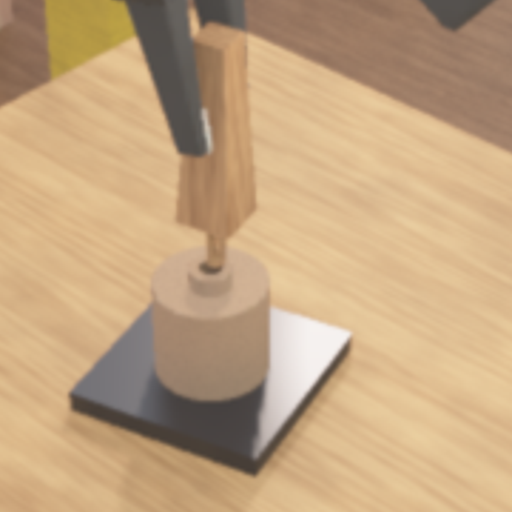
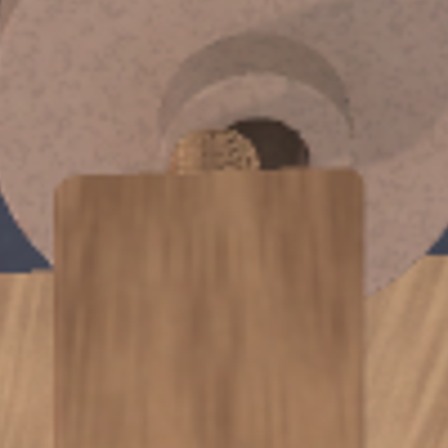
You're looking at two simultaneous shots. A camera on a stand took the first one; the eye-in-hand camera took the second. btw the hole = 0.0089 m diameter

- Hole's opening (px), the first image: [210, 267]
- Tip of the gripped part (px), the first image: [216, 261]
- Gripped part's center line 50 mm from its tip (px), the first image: [216, 149]
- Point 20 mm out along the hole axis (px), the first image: [209, 223]
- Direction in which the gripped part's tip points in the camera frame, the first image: [-0.03, 0.85, 0.53]
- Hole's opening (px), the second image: [257, 164]
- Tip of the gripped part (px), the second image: [214, 165]
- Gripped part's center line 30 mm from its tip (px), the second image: [214, 368]
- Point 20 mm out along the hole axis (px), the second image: [266, 296]
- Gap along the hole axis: 0.2 mm
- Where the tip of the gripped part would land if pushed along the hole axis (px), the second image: [214, 164]
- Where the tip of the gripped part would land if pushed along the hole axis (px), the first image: [216, 261]
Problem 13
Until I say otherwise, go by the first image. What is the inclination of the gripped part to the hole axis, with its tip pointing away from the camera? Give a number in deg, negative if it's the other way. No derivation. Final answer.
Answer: 0
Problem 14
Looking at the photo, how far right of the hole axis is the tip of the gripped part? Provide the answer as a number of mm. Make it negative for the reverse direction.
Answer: 2.1
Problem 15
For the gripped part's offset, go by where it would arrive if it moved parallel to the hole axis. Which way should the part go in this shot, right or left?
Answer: It should go left.
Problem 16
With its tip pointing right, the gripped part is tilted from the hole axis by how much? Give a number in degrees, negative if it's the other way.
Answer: -2
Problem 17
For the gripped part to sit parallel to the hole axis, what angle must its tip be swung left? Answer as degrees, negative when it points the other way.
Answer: -2
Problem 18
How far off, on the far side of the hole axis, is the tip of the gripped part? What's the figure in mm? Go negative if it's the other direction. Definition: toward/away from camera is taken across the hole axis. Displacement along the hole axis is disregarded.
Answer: 3.1
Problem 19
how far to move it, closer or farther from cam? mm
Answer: closer, 3.1 mm
